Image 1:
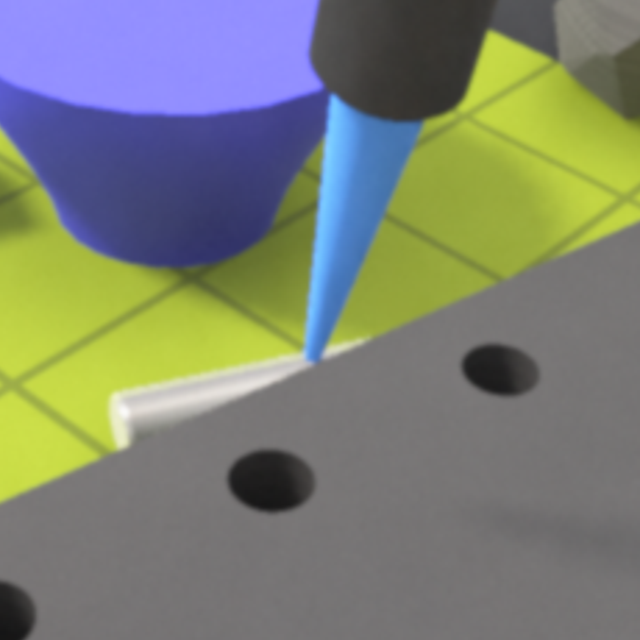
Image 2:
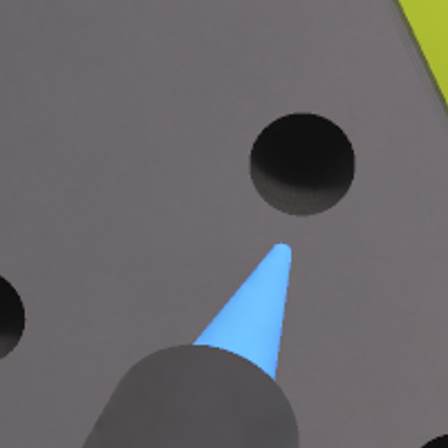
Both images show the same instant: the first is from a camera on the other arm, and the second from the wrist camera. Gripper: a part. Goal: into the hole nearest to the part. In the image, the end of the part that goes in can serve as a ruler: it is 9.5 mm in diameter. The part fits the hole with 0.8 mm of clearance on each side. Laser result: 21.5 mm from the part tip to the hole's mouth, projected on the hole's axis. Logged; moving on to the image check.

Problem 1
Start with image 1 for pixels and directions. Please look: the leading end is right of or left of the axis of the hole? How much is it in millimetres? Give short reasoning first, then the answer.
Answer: Leading end at (312, 356), hole at (271, 480)
Gap along the axis ≈ 21.5 mm
Pushed straight in, it lands at (301, 488)
Its miss has a component of 30.1 px right
Scale that way ≈ 7.99 px/mm
Offset = 30.1 / 7.99 = 3.8 mm
=> Right, 3.8 mm
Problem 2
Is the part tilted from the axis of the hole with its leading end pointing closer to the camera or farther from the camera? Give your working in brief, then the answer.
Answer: If it were straight, the part would be seen about 50° from end-on
It's seen about 43° from end-on
Its rear end leans 50 - 43 = 7° closer to the camera, so its leading end points farther from the camera
=> Farther
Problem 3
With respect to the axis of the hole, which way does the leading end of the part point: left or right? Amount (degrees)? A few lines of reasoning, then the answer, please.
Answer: Leading end at (312, 356)
30 mm back along its center line: (369, 143)
If it were straight, that would be at (334, 115)
The difference has a component of 36.1 px right
At about 10.56 px/mm, that's 36.1 / 10.56 = 3.4 mm
Its rear end leans asin(3.4 / 30) = 7° that way, so its leading end points left
=> Left, 7°
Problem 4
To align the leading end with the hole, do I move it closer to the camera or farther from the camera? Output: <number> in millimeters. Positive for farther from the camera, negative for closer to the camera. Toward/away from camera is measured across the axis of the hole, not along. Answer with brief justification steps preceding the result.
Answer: Image 1: leading end at (312, 356), hole at (271, 480)
Image 2: leading end at (281, 253), hole at (302, 164)
Let g be the gap along the axis, d the offset away from image 1's camera, and s the offset to the right in image 1
s ≈ 3.8 mm
In image 1 it looks 14.2 mm out along the axis: 0.7 g + 0.72 d - 0.01 s = 14.2
In image 2 it looks -2.0 mm across the axis (right is positive): 0.97 d - 0.25 s = -2.0
Solving: g = 21.5 mm, d = -1.1 mm
=> 1.1
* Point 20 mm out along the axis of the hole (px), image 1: (279, 357)
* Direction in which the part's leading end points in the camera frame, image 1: [-0.19, 0.55, 0.81]
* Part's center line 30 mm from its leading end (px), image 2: (222, 387)
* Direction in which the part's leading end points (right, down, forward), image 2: [0.21, -0.33, 0.92]
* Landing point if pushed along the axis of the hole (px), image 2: (283, 196)
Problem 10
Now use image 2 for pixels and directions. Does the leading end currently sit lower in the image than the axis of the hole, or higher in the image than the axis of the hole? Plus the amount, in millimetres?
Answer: Lower, 3.4 mm
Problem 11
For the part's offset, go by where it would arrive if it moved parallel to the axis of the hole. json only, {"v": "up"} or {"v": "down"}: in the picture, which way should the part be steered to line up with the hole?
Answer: {"v": "up"}
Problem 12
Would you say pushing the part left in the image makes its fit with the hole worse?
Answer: Yes
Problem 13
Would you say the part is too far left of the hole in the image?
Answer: Yes
